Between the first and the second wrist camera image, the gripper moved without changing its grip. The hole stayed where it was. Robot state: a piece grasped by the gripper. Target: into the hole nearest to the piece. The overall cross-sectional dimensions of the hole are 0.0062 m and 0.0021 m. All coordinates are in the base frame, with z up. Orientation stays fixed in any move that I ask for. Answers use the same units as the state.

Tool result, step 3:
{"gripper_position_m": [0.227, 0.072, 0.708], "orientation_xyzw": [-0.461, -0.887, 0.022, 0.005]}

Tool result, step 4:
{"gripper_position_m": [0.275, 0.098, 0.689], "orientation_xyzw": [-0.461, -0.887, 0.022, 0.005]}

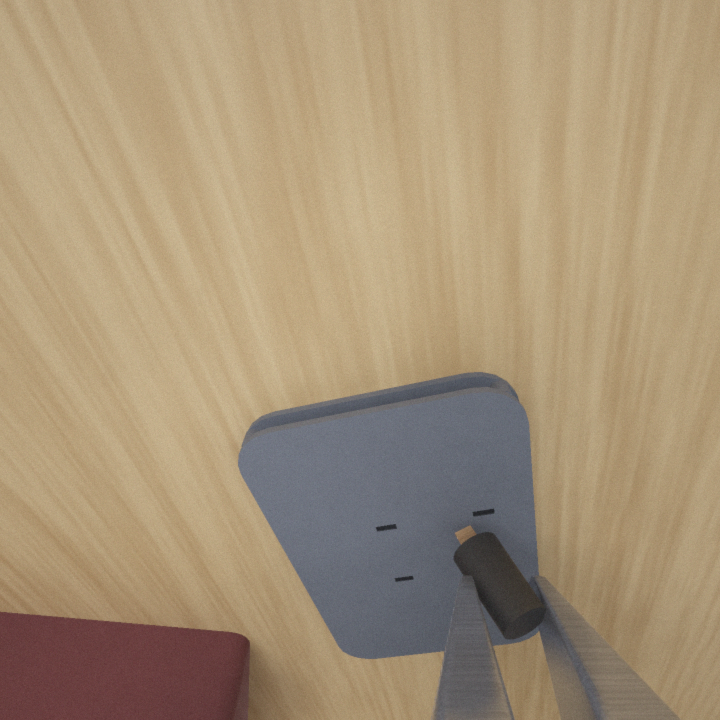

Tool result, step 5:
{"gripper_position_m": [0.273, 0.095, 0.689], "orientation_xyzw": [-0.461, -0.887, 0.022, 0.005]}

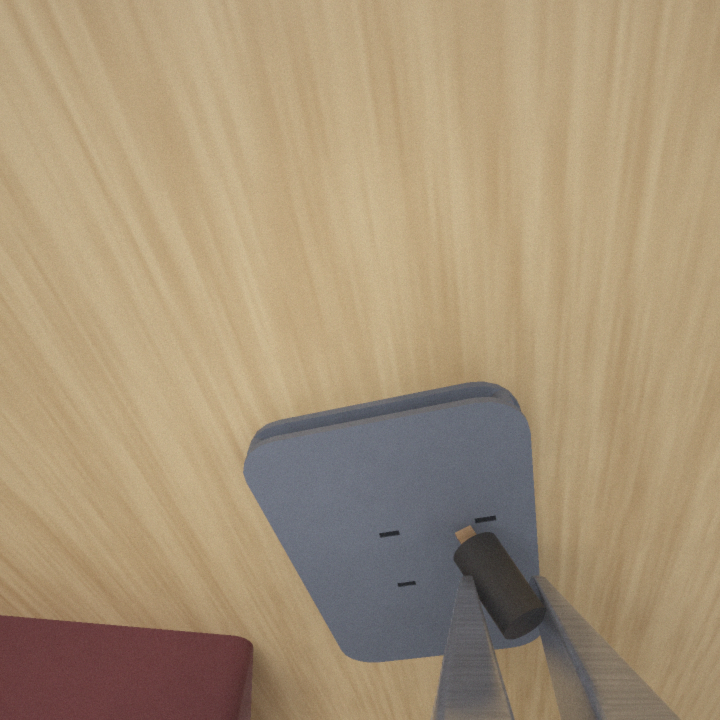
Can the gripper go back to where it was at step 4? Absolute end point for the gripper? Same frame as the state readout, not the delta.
[0.275, 0.098, 0.689]
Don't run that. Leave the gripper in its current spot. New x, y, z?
[0.273, 0.095, 0.689]
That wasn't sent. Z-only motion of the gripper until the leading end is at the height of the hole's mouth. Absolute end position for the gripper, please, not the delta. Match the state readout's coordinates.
[0.273, 0.095, 0.686]
